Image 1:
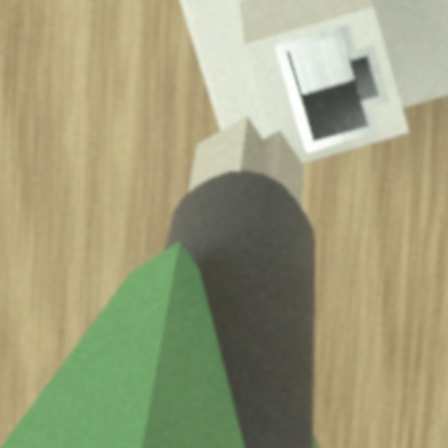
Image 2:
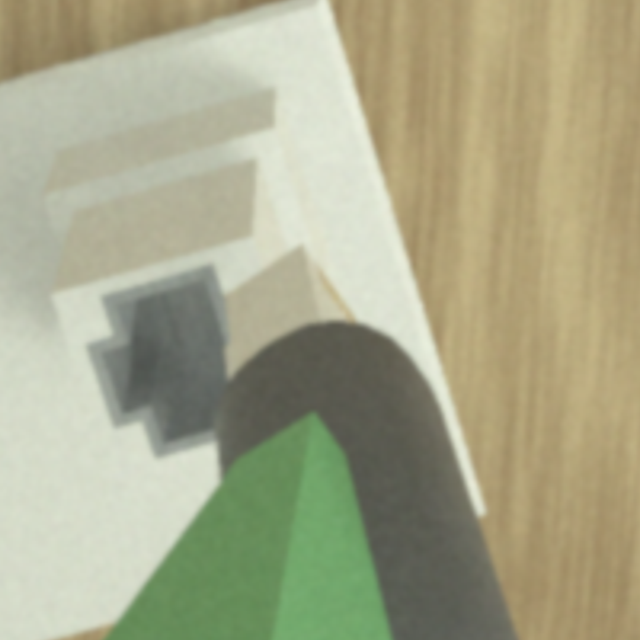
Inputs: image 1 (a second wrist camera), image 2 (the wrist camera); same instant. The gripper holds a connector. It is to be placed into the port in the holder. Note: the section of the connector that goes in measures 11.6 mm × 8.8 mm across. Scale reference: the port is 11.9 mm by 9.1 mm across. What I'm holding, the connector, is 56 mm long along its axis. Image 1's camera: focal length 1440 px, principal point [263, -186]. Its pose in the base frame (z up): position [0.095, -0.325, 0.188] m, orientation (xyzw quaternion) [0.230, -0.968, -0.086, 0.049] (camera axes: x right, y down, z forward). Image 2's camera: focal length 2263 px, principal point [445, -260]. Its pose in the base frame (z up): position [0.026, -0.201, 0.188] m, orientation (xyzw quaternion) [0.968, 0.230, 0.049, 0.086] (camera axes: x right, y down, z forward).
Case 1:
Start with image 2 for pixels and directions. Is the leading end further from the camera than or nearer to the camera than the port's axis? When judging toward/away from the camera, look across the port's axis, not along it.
nearer
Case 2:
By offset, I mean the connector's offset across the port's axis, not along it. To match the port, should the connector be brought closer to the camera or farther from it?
Farther
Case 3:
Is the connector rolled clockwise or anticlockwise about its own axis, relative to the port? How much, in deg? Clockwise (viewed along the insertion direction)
17 degrees anticlockwise
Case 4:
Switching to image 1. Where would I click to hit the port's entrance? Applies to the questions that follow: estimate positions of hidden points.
[327, 88]
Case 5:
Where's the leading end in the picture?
[250, 170]
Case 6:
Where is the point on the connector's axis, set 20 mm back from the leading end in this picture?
[239, 261]
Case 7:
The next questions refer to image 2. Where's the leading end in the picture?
[307, 329]
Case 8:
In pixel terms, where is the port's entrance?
[183, 362]
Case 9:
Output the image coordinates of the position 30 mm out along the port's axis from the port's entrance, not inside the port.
[155, 582]
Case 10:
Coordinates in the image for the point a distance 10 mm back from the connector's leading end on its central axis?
[321, 391]
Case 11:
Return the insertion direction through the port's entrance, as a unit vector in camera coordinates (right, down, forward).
[-0.05, -0.19, 0.98]
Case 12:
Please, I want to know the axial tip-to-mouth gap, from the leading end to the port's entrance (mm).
8
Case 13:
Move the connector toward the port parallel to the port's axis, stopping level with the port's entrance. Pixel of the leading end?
[308, 281]
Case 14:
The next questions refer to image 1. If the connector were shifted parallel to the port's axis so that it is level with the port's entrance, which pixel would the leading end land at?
[247, 140]
